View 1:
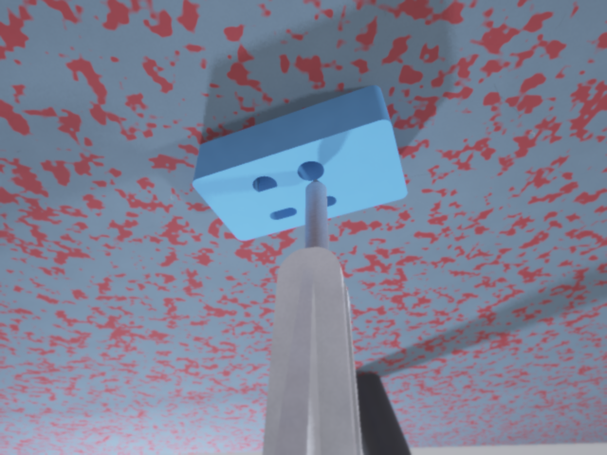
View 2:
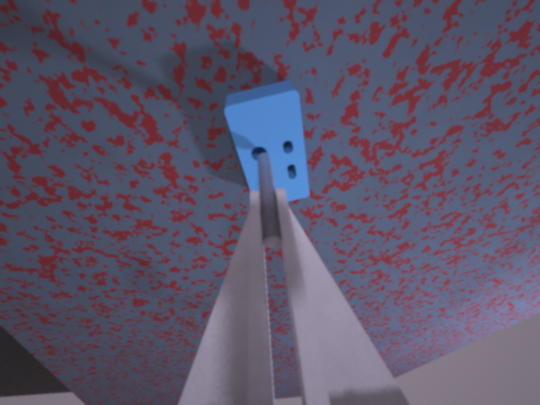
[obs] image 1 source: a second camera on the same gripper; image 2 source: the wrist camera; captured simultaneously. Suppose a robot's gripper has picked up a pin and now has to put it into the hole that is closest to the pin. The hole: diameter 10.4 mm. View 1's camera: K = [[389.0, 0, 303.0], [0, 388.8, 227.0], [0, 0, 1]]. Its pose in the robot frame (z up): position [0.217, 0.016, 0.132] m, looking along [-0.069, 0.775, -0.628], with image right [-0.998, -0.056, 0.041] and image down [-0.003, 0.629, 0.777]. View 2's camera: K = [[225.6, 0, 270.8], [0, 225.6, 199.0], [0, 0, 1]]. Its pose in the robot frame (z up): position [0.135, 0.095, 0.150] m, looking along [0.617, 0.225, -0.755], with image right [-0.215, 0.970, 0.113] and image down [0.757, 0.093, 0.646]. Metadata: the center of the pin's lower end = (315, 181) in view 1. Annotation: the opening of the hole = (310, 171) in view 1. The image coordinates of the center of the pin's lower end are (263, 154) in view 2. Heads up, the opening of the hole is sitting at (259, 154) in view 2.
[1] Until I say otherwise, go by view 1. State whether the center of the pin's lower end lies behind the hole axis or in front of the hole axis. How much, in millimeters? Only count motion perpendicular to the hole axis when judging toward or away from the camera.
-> Behind, 2.5 mm

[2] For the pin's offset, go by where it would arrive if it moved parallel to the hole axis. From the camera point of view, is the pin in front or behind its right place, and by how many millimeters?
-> Behind, 2.5 mm

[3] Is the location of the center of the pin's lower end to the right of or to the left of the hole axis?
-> Right

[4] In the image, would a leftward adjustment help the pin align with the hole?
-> Yes

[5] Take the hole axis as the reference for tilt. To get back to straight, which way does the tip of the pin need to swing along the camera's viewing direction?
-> Toward the camera

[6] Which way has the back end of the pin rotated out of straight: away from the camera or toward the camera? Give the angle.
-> Toward the camera, 2°

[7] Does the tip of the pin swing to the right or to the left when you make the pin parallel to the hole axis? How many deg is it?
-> Left, 3 degrees
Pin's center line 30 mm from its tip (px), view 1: (316, 242)
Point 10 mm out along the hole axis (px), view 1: (312, 189)
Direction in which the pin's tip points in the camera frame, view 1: [0.01, -0.76, 0.65]
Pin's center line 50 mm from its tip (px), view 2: (269, 211)
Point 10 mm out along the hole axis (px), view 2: (260, 162)
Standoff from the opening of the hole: 3.0 mm
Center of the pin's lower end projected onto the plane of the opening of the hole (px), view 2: (263, 151)
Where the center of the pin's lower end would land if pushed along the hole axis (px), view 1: (315, 175)
